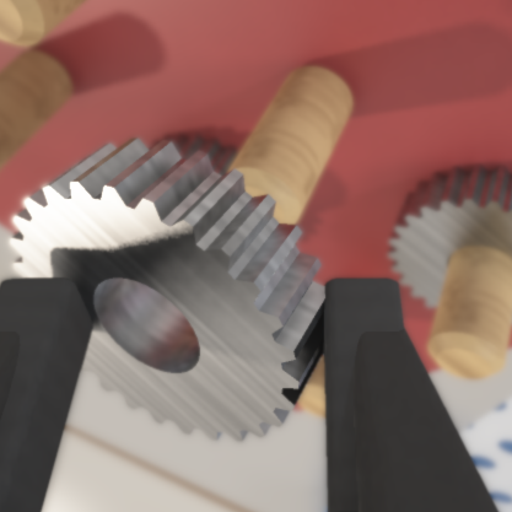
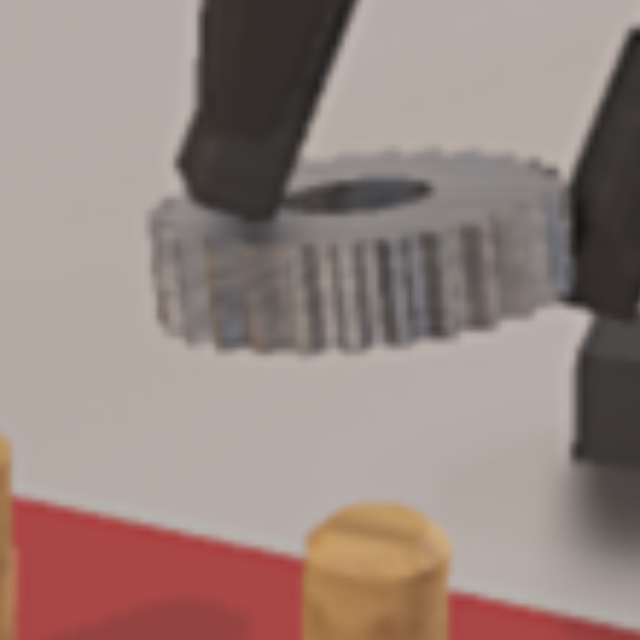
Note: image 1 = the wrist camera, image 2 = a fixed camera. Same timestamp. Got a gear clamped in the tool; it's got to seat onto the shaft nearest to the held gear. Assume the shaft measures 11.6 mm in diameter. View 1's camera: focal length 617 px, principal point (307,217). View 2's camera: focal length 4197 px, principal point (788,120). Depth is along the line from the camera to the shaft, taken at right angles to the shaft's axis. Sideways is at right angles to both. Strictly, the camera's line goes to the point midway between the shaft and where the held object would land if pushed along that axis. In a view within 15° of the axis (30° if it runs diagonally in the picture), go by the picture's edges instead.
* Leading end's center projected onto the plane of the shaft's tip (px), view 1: (253,172)
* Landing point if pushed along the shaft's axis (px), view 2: (363,487)
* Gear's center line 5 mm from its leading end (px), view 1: (166,304)
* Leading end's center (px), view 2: (366,299)
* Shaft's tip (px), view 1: (255,208)
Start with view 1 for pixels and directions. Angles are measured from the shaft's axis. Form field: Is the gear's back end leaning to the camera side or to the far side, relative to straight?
The back end leans 9° to the camera side.
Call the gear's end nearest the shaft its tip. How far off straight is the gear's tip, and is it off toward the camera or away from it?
9°, away from the camera
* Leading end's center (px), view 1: (192,274)
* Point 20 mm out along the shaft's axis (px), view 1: (186,331)
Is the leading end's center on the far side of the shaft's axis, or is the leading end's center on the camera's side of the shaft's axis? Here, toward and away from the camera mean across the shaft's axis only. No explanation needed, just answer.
Camera's side
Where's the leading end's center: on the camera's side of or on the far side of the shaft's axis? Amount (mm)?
6 mm to the camera's side
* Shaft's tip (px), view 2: (377,525)
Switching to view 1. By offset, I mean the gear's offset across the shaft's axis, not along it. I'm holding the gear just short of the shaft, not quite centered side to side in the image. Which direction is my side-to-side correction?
Rightward.
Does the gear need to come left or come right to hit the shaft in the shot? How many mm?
Right, 3 mm
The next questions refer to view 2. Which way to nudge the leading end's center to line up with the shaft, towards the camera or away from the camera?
Towards
